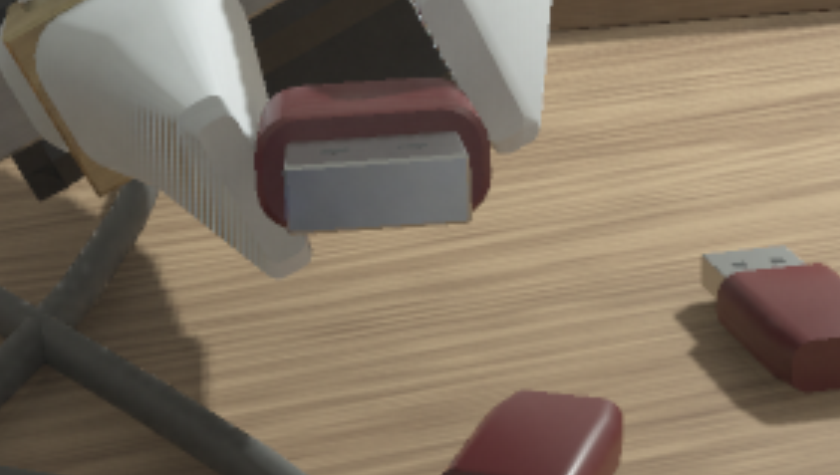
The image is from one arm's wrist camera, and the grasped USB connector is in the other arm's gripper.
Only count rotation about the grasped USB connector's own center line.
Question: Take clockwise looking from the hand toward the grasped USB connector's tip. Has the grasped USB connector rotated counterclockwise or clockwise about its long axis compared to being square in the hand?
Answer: Counterclockwise
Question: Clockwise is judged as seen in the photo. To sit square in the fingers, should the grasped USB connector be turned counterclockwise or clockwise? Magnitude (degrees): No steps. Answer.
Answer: 25 degrees counterclockwise
